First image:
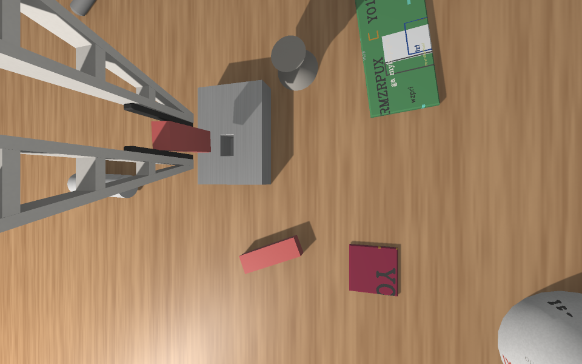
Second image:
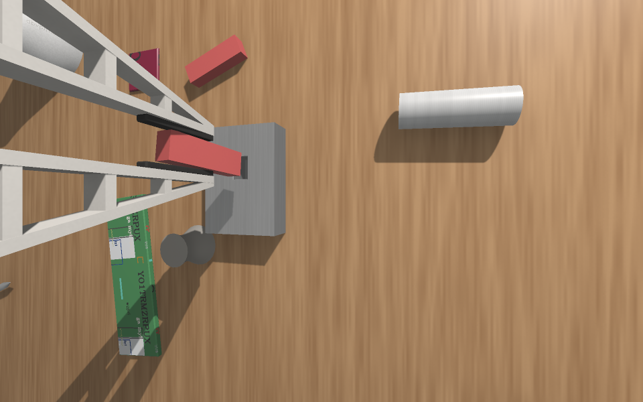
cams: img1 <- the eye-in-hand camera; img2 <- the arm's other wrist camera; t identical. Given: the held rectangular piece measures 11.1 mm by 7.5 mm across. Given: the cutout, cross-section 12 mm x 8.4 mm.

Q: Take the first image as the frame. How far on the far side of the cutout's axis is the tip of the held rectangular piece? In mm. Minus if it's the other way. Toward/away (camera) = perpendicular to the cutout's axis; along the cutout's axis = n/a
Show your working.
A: The first image: tip at (203, 142), cutout at (226, 145)
The second image: tip at (234, 164), cutout at (240, 167)
Let g be the gap along the axis, d the offset away from the first image's camera, and s the offset downward in the first image
s ≈ 1.3 mm
In the first image it looks 11.9 mm out along the axis: 0.51 g + 0.86 d - 0.01 s = 11.9
In the second image it looks 2.7 mm out along the axis: 0.54 g - 0.84 d - 0.05 s = 2.7
Solving: g = 13.9 mm, d = 5.6 mm
So: 5.6
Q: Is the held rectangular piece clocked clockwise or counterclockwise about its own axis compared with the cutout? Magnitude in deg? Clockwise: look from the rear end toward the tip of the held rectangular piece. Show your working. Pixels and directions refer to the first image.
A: Across its tip, its midline runs from (203, 131) to (204, 152)
Matched to the cutout, that would run from (203, 131) to (204, 152)
So it's rolled about 0°
So: 0°
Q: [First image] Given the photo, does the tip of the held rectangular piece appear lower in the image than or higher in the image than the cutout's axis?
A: lower
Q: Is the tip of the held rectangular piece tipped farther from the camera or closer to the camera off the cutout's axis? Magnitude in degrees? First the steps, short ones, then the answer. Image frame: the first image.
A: Tip at (203, 142)
30 mm back along its center line: (171, 137)
If it were straight, that would be at (160, 131)
The difference has a component of 10.3 px closer to the camera
At about 1.96 px/mm, that's 10.3 / 1.96 = 5.3 mm
Its rear end leans asin(5.3 / 30) = 10° that way, so its tip points farther from the camera
So: farther, 10°
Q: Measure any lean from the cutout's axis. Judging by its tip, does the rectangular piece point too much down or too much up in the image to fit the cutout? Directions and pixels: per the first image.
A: up
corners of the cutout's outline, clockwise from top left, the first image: (220, 135), (233, 134), (233, 155), (220, 155)
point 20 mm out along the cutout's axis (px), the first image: (206, 140)
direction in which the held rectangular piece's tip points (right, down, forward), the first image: [0.13, -0.08, 0.99]
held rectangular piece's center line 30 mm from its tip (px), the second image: (179, 149)
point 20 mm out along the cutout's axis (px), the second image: (216, 163)
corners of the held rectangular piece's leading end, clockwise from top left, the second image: (229, 153), (241, 152), (240, 175), (228, 176)
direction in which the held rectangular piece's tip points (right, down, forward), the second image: [0.43, 0.08, 0.90]
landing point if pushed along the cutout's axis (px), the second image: (249, 167)
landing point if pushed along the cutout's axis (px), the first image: (218, 145)
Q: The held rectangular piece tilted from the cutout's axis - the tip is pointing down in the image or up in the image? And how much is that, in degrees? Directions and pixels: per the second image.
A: down, 3°
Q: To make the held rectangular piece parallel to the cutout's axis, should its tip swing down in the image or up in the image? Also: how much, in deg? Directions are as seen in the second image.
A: up, 3°
